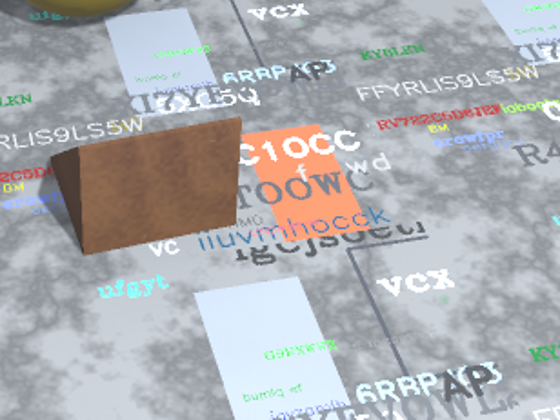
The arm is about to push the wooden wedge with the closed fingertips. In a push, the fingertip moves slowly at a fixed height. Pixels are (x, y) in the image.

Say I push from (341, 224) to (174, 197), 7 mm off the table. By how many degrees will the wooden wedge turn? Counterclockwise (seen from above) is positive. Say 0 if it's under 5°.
0
